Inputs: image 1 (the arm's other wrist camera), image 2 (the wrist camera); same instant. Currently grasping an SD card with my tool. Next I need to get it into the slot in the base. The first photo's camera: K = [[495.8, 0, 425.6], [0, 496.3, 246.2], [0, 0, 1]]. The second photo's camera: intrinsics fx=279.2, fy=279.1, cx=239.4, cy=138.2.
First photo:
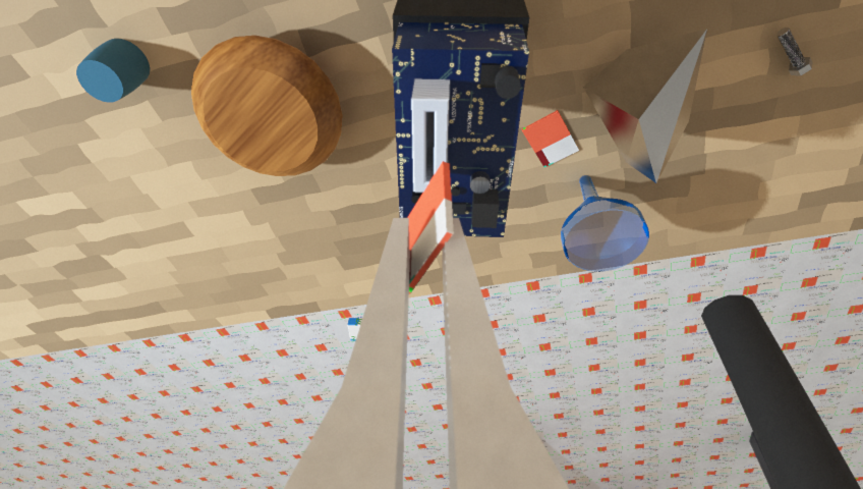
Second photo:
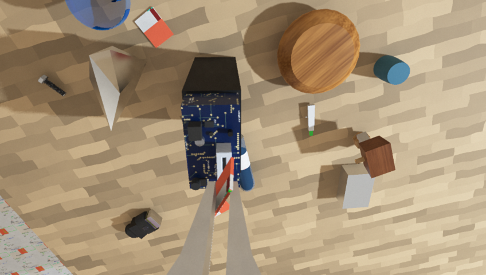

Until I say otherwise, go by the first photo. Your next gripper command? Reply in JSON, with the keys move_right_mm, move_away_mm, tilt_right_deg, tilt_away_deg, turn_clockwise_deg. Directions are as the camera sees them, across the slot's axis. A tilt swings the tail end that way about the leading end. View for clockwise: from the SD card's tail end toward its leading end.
{"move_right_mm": -0.3, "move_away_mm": -8.8, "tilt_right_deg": -3, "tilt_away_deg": 1, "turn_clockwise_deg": -27}
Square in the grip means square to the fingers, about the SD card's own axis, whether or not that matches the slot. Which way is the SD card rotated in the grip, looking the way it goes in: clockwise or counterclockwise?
clockwise
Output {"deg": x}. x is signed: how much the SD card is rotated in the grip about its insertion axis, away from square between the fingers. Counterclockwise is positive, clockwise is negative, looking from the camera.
{"deg": -27}
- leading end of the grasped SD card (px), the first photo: (426, 192)
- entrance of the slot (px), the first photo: (429, 149)
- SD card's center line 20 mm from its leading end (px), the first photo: (427, 234)
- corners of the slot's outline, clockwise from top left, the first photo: (425, 112), (434, 112), (433, 182), (425, 182)
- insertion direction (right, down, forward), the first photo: [0.05, -0.67, 0.74]
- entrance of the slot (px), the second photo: (224, 172)
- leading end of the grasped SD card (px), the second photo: (224, 170)
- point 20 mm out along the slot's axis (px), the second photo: (224, 190)
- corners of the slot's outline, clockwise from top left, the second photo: (222, 157), (225, 157), (226, 185), (223, 185)
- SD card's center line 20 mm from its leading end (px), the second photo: (223, 189)
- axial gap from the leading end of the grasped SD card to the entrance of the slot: 10.2 mm
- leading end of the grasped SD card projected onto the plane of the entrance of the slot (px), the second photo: (224, 162)
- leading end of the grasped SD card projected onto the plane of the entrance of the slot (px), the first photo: (428, 173)
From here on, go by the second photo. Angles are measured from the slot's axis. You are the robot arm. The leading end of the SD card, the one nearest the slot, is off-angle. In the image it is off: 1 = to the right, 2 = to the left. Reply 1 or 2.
1
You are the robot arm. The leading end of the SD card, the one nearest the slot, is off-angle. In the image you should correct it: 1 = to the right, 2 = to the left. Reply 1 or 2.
2
